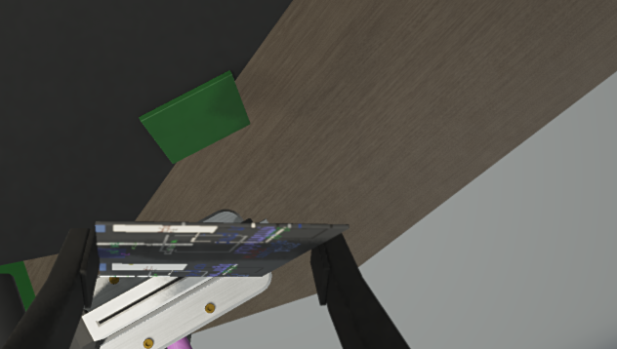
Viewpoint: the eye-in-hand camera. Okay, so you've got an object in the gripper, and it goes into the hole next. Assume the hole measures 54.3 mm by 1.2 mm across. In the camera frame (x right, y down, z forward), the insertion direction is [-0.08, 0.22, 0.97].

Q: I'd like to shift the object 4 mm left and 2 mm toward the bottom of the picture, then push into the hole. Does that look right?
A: Not yet. Tilt the object's back end 5° left and 3° toward the bottom of the picture, pivoting on its tip. Turn it 29° counterclockwise, as seen from its back end. Then make that move, and guide it straight in.
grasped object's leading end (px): (182, 275)
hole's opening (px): (170, 282)
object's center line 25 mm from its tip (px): (191, 265)
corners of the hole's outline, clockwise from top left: (100, 319), (236, 244), (237, 247), (102, 322)
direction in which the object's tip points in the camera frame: [-0.17, 0.27, 0.95]

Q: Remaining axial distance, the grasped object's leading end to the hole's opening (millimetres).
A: Hard to tell from nearly end-on: about 0 to 16 mm. A side view would help.
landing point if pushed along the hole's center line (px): (182, 276)
